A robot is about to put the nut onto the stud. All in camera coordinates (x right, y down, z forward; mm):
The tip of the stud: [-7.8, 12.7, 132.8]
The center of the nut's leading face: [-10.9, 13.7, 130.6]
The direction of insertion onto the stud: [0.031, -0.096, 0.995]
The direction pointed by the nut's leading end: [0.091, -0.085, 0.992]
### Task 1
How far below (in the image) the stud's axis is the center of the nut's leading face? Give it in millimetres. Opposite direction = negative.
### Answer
1
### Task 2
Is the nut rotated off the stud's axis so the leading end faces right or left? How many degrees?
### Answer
3 degrees right
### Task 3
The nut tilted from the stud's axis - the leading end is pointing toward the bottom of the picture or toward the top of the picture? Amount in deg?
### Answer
1 degree down
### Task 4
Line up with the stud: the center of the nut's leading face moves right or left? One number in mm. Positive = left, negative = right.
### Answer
-3
